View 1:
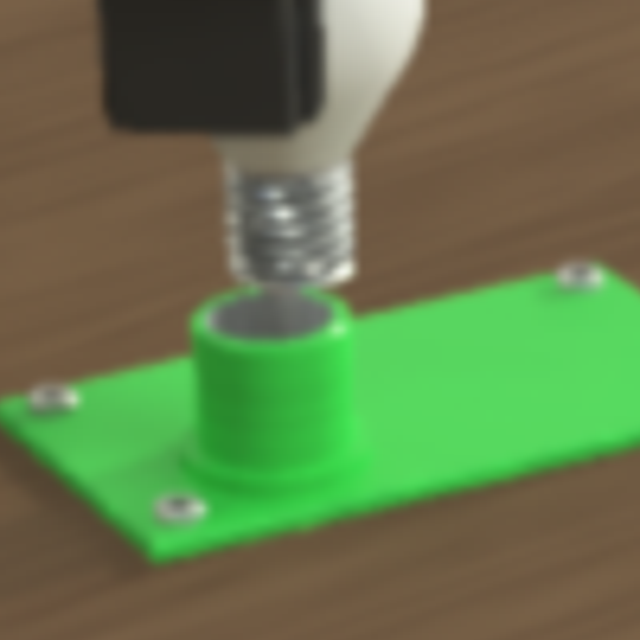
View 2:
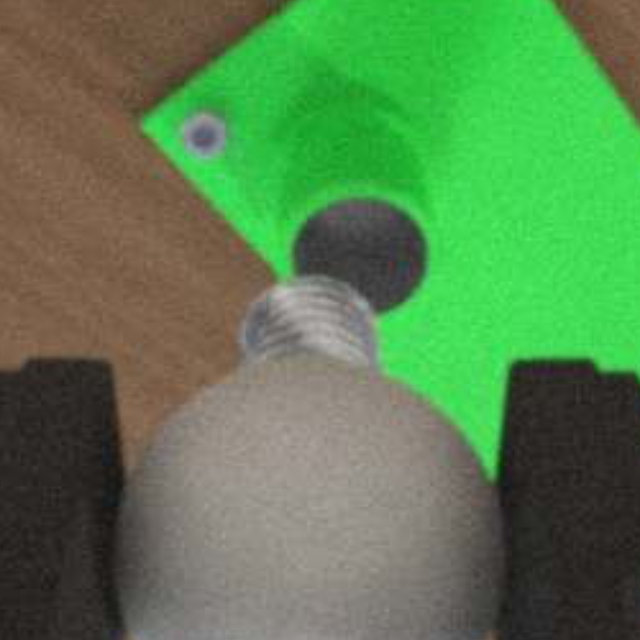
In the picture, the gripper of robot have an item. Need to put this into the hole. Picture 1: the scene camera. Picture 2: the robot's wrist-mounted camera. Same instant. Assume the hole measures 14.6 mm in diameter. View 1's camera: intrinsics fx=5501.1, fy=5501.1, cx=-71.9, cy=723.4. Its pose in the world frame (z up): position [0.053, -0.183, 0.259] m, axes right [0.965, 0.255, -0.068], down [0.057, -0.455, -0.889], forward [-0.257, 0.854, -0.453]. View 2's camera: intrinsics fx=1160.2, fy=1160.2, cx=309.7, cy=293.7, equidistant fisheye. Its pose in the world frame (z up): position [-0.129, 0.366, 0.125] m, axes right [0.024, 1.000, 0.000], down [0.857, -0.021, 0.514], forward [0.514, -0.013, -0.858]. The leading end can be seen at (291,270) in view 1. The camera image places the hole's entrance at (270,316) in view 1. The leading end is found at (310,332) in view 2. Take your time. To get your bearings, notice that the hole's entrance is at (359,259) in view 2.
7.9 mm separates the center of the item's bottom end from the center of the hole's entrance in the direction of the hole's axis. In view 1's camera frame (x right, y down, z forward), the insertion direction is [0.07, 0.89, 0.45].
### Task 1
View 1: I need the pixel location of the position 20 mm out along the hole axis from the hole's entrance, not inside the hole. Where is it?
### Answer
(263,148)
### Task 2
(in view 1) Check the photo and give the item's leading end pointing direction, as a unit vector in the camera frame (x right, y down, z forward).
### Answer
[0.07, 0.89, 0.45]
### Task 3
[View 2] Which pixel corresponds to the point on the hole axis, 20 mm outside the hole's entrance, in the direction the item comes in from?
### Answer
(367,368)
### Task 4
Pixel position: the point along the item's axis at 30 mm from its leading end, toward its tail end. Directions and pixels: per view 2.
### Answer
(310,538)
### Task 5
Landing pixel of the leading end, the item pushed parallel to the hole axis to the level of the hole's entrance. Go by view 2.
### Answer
(310,291)
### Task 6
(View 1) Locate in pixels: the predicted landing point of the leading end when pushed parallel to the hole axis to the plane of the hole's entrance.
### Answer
(294,336)
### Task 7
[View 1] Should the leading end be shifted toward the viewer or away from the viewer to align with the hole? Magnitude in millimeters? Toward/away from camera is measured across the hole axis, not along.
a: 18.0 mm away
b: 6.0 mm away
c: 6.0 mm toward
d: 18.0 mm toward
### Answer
b
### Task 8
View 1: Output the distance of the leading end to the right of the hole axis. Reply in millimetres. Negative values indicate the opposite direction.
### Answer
2.6
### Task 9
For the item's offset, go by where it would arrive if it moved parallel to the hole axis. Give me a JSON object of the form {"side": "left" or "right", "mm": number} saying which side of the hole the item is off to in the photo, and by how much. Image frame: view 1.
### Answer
{"side": "right", "mm": 2.6}
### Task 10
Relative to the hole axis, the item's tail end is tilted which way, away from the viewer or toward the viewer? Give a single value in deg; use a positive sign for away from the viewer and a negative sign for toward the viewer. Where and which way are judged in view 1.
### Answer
0.0
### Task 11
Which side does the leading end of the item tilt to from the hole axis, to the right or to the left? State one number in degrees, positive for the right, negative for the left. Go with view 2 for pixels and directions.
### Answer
0.0
